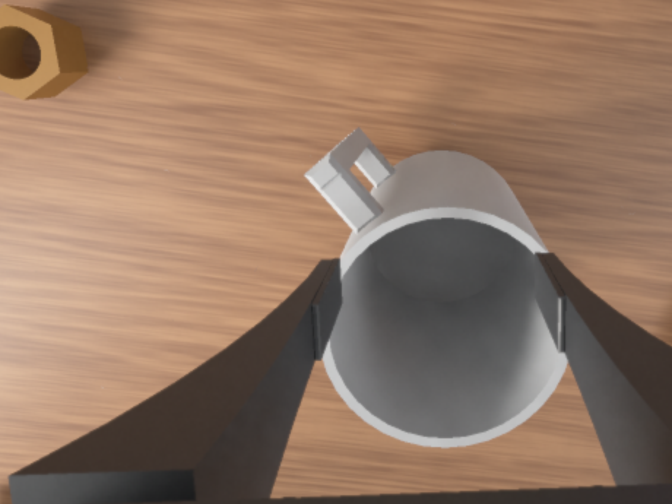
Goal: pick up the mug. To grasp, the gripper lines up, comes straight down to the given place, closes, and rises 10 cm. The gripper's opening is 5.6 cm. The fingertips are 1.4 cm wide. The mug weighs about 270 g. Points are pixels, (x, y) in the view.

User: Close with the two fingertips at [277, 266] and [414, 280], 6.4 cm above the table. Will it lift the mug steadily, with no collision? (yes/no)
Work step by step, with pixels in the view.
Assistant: Way in: clear.
The fingers overlap it by 3.8 cm from their tips.
Width at the pads: 0.4 cm
Once gripped, the pads press on it head-on.
Weight: about 270 g
Center of mass: [434, 251], 3.7 cm horizontally from the middle of where it's gripped
The pads can hold that.
Answer: yes
